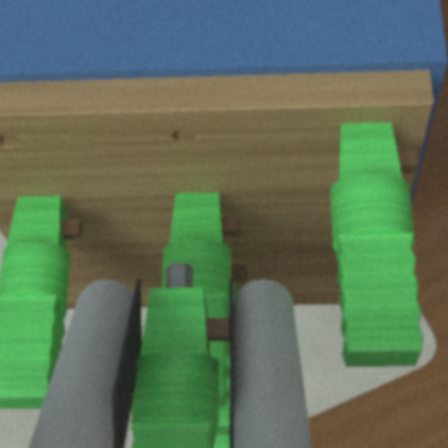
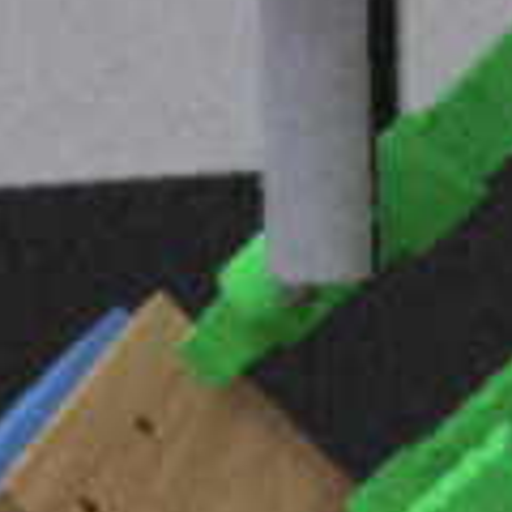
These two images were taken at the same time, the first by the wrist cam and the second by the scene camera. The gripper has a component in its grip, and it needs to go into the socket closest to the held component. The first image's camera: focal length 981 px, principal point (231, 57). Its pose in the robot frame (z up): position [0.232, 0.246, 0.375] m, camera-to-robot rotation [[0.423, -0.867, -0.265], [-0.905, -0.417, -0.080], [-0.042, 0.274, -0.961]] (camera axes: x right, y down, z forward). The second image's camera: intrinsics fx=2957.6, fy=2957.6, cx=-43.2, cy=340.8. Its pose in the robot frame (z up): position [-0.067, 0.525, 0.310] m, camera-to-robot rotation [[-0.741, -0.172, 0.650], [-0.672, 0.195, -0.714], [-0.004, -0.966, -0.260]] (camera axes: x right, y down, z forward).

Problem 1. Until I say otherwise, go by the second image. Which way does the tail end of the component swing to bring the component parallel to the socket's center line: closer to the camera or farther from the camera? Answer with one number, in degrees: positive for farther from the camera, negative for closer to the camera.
-0.1
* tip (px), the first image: (179, 266)
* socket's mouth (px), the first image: (184, 136)
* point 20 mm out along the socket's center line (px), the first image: (181, 234)
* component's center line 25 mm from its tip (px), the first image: (175, 411)
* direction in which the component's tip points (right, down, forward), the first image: [0.00, -0.86, 0.52]
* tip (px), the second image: (290, 301)
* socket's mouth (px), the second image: (151, 432)
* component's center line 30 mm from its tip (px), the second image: (458, 140)
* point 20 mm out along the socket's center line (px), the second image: (257, 331)
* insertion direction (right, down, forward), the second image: [-0.66, 0.66, 0.36]
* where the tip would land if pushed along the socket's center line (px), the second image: (151, 433)
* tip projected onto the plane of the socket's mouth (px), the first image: (183, 136)
